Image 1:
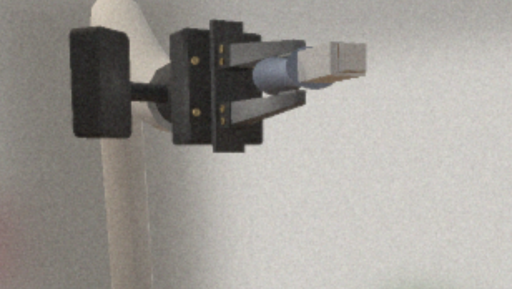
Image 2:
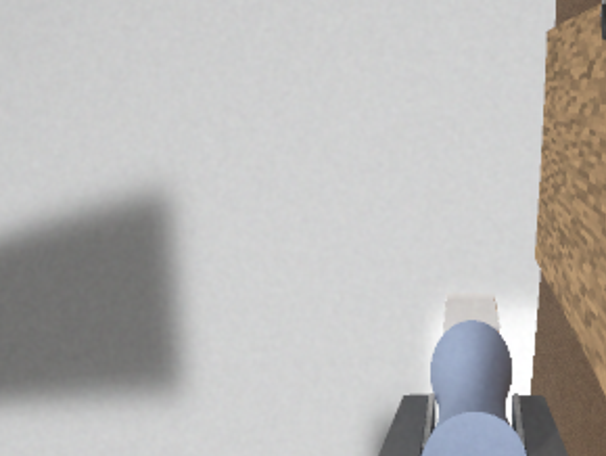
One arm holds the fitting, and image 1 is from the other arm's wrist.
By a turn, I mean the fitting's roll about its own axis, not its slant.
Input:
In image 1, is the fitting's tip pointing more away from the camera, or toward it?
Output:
Toward
